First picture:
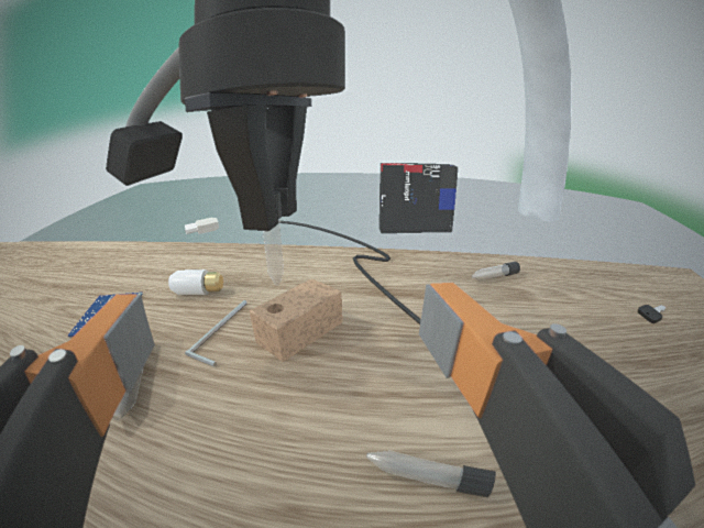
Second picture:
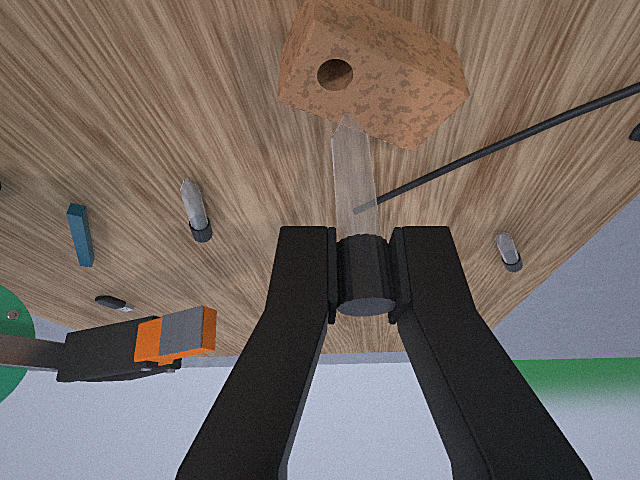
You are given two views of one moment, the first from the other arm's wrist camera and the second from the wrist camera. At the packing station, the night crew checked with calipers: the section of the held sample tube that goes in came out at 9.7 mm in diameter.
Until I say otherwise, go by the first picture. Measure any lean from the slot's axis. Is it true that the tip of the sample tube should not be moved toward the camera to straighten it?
Yes
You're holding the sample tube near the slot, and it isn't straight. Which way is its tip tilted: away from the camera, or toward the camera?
toward
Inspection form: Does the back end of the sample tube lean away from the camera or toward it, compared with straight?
The back end leans 1.8° away from the camera.
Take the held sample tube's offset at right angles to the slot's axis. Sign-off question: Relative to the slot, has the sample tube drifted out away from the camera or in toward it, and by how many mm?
Out away from the camera, 1.7 mm
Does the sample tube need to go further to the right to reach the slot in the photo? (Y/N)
N
